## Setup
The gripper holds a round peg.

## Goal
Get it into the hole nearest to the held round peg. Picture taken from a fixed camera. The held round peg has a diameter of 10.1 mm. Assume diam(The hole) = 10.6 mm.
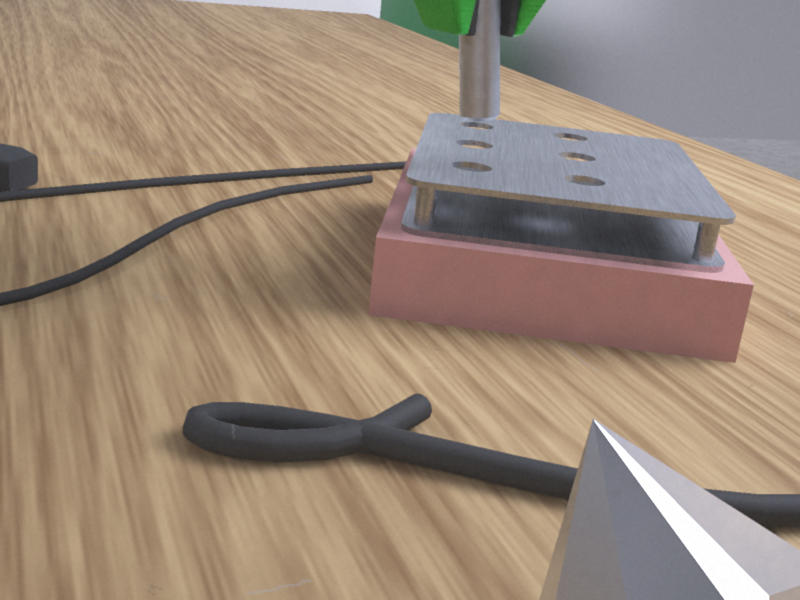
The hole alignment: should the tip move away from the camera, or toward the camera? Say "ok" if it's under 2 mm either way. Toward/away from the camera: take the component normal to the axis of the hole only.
ok
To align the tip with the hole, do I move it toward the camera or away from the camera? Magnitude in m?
away, 0.0006 m
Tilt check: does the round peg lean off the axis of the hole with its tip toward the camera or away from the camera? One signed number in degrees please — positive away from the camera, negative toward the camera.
2
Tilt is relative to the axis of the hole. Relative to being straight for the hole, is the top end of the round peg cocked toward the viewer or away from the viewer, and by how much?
Toward the viewer, 2°
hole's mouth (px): (471,166)
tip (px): (479,118)
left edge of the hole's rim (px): (451,164)
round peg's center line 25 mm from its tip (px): (479,16)
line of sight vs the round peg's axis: 78 deg
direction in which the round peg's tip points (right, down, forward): [0.03, 0.93, 0.38]
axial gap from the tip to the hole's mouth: 0.0127 m
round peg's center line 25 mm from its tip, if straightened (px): (493,16)
